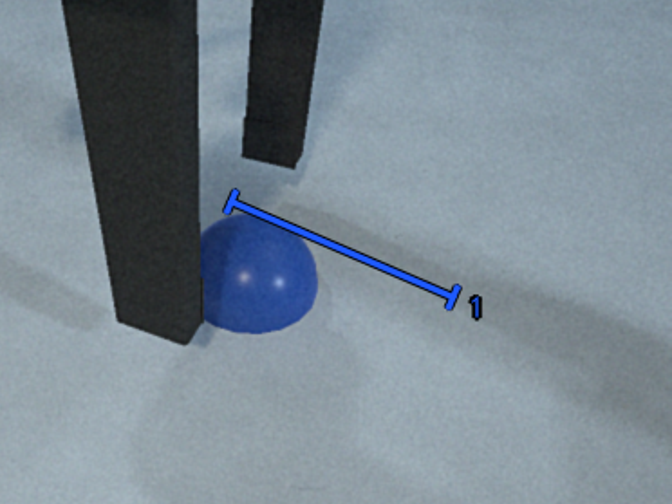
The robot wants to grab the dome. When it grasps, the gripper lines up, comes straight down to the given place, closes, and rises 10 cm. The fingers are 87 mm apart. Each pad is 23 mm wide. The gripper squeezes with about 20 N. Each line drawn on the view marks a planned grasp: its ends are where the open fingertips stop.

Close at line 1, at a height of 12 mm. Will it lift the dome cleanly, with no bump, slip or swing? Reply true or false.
false
